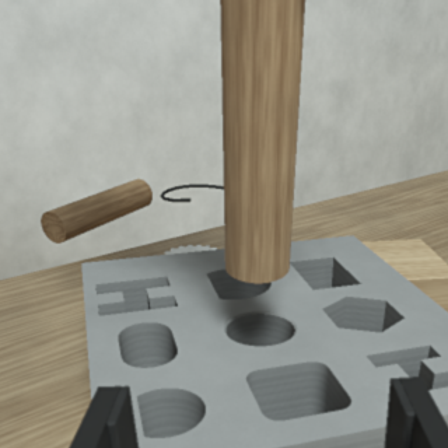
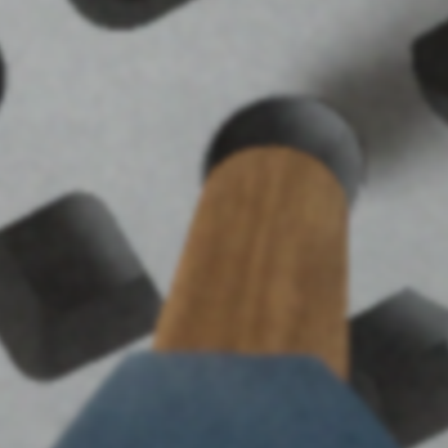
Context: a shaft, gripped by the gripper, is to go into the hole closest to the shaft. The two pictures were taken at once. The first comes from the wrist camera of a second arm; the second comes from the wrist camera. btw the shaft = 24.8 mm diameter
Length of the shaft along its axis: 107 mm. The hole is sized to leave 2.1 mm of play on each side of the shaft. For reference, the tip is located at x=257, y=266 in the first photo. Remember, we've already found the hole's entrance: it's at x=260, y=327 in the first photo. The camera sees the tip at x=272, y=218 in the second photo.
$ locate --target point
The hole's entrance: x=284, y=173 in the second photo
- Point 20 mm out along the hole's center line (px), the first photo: x=260, y=283
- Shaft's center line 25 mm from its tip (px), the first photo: x=258, y=204
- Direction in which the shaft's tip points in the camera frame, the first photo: [-0.04, 0.78, 0.63]
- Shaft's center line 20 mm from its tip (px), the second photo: x=264, y=264
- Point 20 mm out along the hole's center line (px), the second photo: x=291, y=205
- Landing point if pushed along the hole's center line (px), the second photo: x=264, y=172
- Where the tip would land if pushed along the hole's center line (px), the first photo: x=257, y=331
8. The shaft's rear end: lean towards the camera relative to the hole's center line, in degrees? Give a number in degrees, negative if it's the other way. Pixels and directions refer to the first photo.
+6.5
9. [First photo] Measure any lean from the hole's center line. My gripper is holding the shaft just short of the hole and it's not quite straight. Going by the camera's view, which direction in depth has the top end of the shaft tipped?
Toward the camera
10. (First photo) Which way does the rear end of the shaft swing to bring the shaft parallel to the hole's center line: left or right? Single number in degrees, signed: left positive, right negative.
+1.4
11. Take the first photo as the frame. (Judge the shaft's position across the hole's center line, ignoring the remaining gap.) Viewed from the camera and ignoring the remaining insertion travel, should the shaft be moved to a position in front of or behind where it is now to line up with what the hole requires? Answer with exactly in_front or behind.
behind
